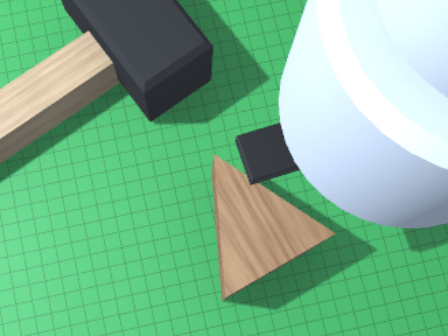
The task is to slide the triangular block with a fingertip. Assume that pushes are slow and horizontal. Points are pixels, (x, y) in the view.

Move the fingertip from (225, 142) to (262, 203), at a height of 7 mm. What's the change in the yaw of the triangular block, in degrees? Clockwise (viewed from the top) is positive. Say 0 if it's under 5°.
0
